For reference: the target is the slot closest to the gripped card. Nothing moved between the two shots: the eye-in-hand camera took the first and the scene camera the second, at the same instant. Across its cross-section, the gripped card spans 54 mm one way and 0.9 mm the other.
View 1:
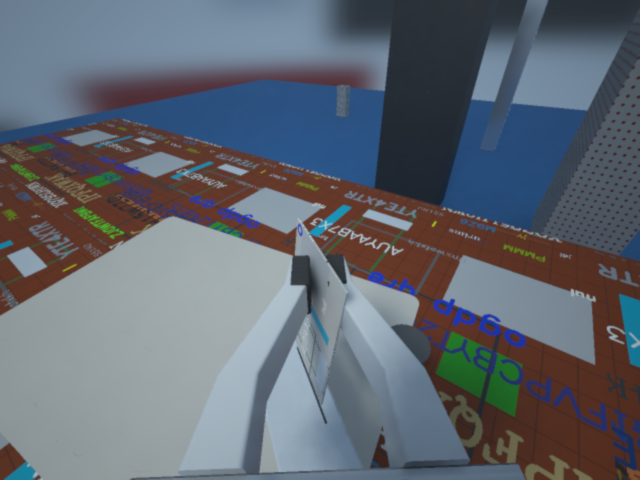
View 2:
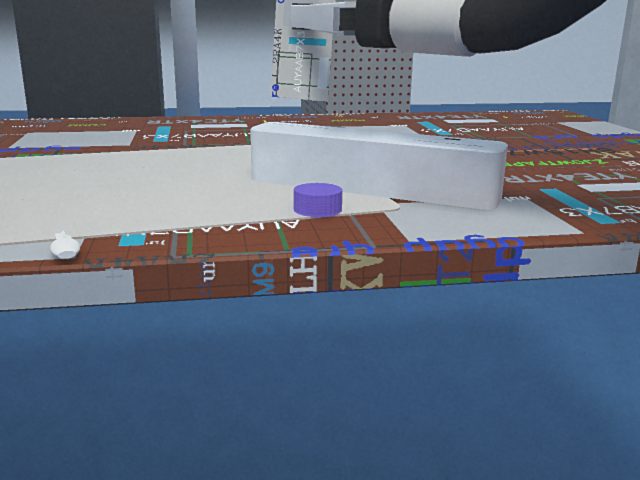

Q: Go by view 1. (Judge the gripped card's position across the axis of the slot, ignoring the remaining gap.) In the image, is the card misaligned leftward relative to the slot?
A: Yes
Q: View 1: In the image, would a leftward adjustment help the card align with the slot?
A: No
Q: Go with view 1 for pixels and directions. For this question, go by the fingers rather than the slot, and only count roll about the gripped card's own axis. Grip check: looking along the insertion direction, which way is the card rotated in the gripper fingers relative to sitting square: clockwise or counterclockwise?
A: Counterclockwise
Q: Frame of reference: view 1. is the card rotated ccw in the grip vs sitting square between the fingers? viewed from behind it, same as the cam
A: yes
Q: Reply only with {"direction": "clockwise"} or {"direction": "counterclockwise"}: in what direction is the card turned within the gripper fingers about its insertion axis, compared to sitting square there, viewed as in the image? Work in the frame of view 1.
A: {"direction": "counterclockwise"}
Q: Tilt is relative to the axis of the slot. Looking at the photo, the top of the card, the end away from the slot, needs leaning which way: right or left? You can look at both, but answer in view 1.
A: left
